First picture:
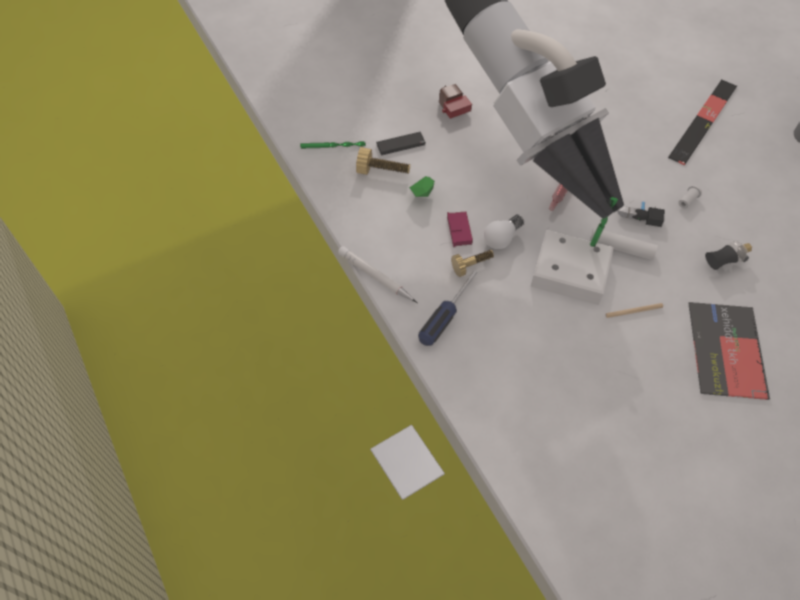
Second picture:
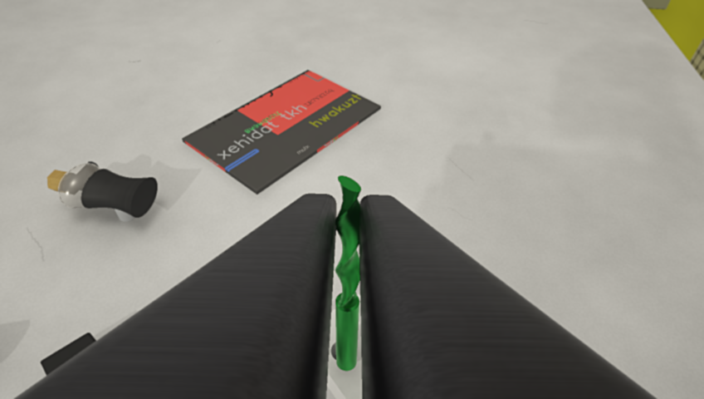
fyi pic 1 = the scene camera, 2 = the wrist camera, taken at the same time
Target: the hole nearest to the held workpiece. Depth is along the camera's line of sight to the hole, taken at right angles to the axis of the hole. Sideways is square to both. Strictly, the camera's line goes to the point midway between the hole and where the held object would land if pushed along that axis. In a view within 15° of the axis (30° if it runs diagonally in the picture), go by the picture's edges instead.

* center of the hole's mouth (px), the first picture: (596, 249)
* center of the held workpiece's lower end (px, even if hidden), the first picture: (592, 244)
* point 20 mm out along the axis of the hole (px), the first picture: (602, 234)
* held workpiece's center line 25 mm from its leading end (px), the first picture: (600, 227)
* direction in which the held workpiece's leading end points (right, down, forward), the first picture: [-0.04, 0.50, 0.86]
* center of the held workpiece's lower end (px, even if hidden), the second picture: (346, 362)
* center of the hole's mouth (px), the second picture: (342, 350)
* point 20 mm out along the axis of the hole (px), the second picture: (342, 312)
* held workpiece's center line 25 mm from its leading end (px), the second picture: (347, 307)
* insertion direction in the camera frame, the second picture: [-0.02, 0.70, 0.72]
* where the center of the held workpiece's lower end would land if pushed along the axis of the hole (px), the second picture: (346, 366)
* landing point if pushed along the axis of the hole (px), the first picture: (592, 246)

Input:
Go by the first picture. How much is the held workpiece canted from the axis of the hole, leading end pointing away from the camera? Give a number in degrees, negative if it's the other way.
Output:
+1.3

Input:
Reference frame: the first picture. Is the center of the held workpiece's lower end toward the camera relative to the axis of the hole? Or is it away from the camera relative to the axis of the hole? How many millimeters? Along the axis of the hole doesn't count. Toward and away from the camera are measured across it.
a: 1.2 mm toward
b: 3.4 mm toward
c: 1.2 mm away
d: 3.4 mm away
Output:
c

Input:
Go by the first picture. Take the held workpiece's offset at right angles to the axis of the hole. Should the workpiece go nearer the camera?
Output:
Yes

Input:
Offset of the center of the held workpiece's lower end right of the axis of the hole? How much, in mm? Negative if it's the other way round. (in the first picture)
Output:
-4.4
